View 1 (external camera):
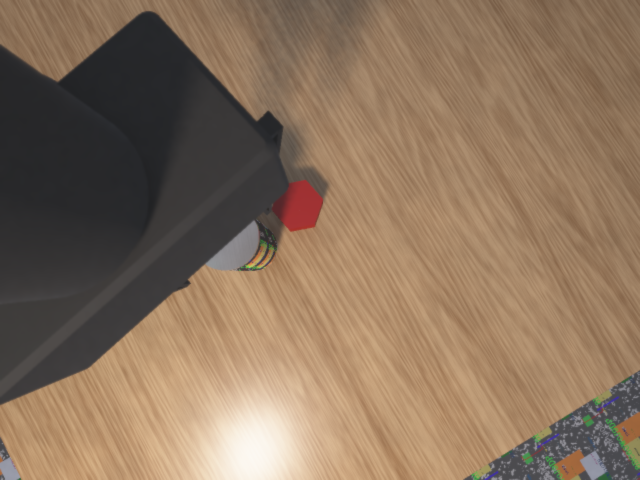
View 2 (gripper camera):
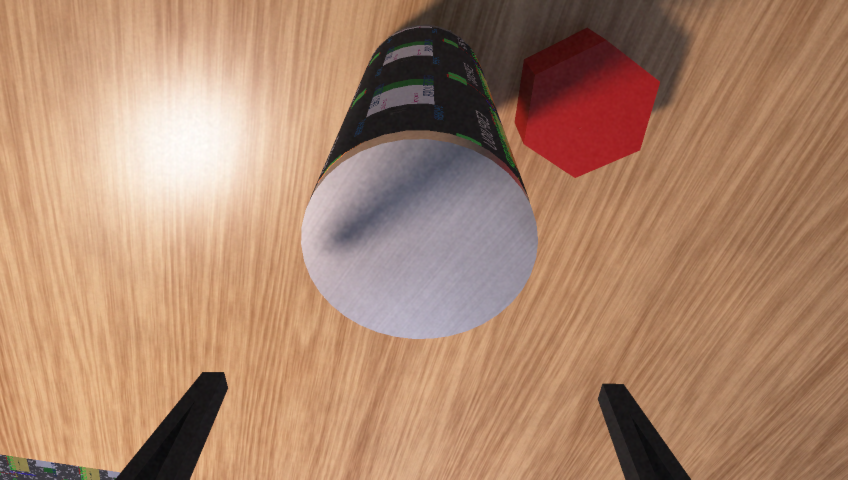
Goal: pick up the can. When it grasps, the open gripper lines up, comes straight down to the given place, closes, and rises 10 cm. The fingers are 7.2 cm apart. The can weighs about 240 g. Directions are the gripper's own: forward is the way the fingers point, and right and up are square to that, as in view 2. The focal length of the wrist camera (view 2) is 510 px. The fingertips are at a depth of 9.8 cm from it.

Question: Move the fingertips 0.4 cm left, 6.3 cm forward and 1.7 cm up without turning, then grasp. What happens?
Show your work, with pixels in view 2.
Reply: Open fingertips: (276, 164) and (533, 173)
Their height above the table: 9.8 cm
Way in: clear.
The fingers overlap it by 3.6 cm from their tips.
Width at the pads: 5.3 cm
Once gripped, the pads press on it about 5° from head-on.
Weight: about 240 g
Center of mass: (422, 142), 0.4 cm horizontally from the middle of where it's gripped
The pads can hold that.
Answer: It's held firmly, and lifts cleanly.
